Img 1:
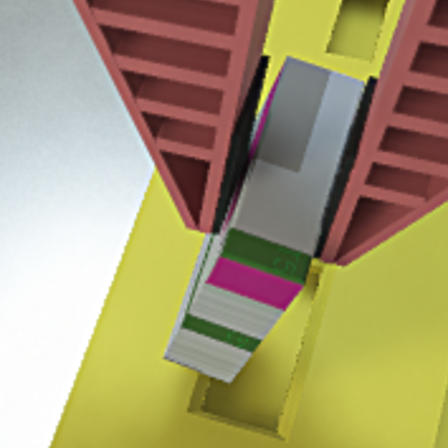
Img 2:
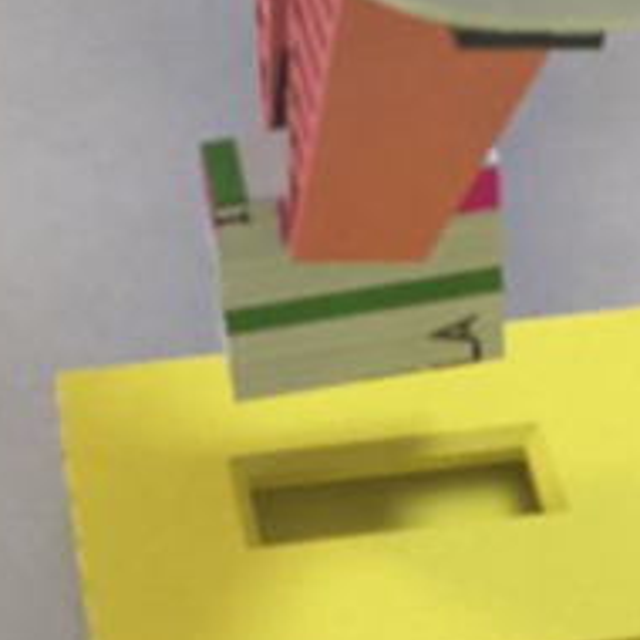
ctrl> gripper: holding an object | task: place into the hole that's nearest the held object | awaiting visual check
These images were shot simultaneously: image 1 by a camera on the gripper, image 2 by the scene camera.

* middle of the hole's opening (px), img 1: (265, 331)
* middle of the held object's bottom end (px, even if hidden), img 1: (224, 284)
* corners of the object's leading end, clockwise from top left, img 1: (222, 194), (279, 215), (226, 380), (165, 358)
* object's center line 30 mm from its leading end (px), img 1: (291, 173)
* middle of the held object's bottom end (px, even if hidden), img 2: (362, 350)
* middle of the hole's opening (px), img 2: (396, 483)
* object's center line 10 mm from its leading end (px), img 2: (357, 290)
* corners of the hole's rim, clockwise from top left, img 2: (245, 465), (526, 433), (549, 502), (261, 536)
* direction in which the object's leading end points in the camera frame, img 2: [0.07, 0.76, 0.65]
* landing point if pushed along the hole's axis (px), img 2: (363, 441)
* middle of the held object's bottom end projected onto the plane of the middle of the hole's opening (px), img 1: (213, 330)

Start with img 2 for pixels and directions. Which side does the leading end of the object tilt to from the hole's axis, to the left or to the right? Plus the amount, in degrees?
right, 2°

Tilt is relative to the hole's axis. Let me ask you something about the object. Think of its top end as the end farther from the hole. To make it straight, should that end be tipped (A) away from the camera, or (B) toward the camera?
A

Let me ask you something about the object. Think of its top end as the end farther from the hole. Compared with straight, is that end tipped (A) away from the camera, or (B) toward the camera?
B

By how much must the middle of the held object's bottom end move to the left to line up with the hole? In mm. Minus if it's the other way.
-3.8

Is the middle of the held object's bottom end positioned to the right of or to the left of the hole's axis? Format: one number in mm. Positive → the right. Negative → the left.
-3.8

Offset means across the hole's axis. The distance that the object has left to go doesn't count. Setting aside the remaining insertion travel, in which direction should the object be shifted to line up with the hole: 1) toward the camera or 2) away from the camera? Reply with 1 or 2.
1

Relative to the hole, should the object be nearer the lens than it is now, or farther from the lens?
Nearer

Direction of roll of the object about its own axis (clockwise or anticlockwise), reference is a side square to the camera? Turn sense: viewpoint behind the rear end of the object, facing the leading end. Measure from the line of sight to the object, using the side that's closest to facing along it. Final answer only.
anticlockwise
